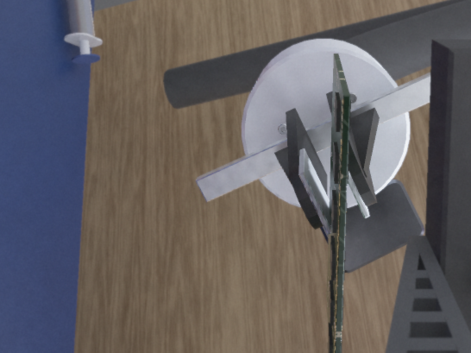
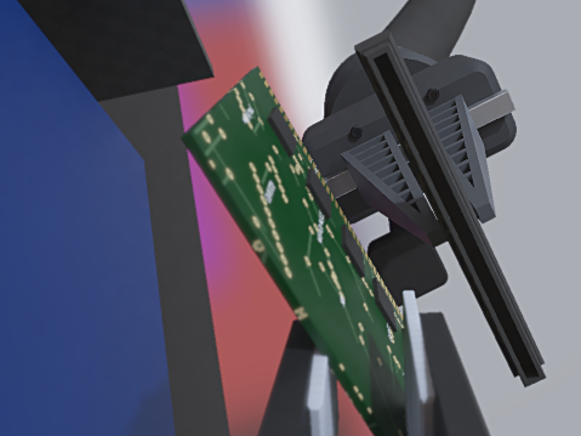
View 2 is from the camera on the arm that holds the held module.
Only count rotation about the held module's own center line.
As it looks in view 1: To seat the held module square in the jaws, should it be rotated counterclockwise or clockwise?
Counterclockwise

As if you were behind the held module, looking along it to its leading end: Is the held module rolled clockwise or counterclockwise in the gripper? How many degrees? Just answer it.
Counterclockwise, 25.8 degrees

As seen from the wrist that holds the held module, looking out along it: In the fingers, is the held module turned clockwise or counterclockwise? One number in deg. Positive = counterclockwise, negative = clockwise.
25.8

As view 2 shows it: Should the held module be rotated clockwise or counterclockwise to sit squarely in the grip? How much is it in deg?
Clockwise, 25.8 degrees
